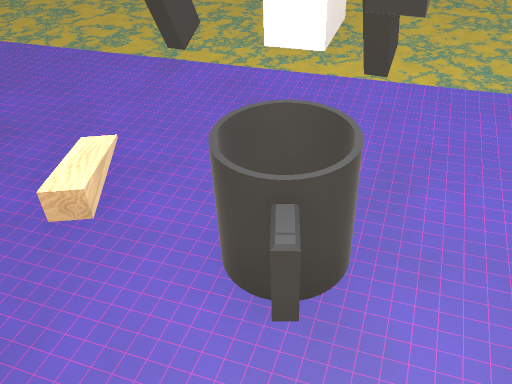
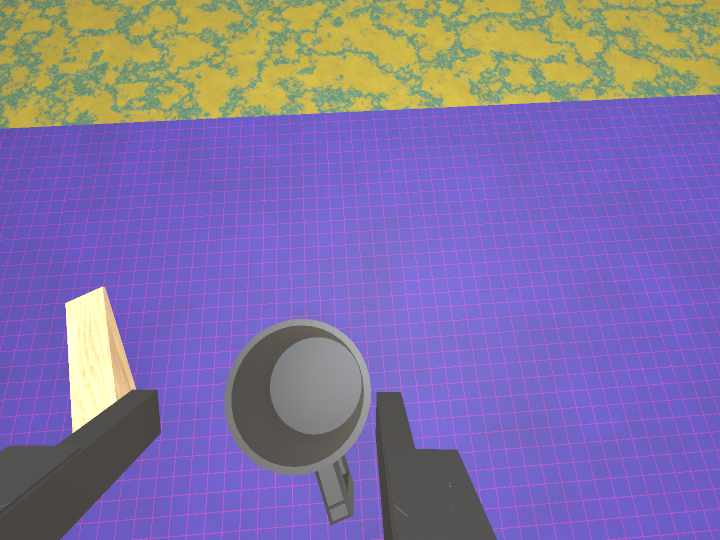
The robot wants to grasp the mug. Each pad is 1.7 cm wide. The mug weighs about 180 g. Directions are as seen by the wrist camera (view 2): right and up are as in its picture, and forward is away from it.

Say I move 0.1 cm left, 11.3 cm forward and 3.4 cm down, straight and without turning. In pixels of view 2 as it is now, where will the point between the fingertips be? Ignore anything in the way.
[311, 389]

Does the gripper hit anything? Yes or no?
Yes

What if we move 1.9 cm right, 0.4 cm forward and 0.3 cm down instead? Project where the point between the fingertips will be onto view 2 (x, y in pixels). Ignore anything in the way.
[321, 415]

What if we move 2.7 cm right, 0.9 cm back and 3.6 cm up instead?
[340, 318]

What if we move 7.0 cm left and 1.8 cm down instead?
[77, 460]

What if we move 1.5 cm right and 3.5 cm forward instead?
[322, 378]

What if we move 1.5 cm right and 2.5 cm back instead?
[293, 450]

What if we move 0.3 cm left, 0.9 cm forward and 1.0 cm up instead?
[267, 376]

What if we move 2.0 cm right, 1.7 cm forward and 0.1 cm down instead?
[328, 395]

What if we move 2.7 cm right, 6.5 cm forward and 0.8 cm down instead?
[348, 375]
